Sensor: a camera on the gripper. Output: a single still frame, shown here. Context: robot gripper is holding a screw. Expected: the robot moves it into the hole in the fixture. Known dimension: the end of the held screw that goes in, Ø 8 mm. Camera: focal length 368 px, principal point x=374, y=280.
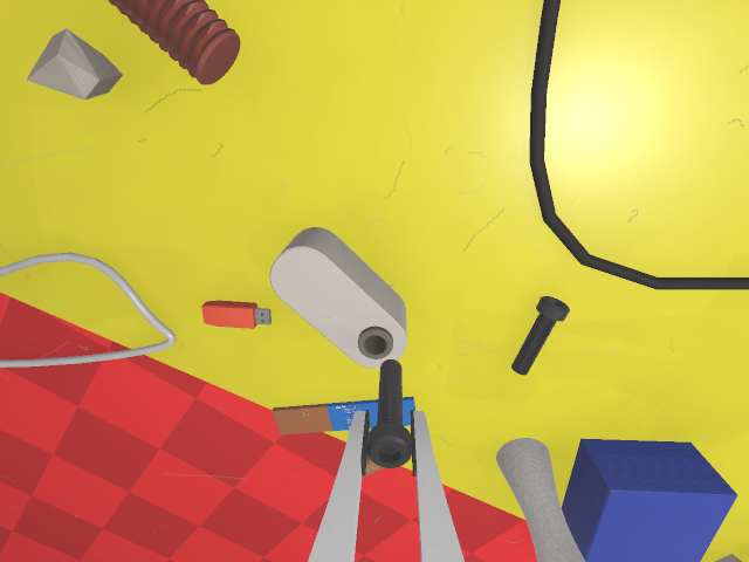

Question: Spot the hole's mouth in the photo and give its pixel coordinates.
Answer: x=375, y=345
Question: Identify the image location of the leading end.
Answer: x=391, y=367
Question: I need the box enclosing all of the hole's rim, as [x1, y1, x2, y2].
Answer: [363, 335, 386, 354]
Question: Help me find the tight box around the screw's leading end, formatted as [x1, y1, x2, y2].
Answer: [380, 358, 401, 375]
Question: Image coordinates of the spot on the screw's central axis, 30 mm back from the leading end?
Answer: x=389, y=433
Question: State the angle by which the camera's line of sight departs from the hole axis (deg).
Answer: 34 degrees
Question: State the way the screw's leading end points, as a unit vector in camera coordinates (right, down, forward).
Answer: [0.05, -0.43, 0.90]
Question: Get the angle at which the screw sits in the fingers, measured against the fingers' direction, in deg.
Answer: 0 degrees
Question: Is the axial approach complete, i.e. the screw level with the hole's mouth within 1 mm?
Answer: no
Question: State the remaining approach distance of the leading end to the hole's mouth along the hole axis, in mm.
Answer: 12.3 mm
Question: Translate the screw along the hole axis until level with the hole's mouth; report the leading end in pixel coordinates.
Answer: x=391, y=348
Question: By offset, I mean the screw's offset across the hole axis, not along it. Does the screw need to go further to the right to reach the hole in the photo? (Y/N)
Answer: N
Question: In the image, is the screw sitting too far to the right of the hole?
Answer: Yes
